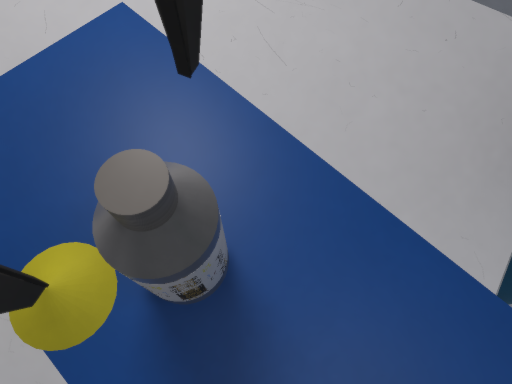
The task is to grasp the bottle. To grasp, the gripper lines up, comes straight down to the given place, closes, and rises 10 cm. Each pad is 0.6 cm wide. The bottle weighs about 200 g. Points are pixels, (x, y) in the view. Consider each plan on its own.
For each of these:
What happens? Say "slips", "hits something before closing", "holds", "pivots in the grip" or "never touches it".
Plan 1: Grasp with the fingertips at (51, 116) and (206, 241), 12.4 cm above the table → holds
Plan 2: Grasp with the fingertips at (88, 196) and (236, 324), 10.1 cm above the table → slips
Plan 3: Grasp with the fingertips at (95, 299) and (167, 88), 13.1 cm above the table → never touches it
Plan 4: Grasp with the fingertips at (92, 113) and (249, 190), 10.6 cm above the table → never touches it
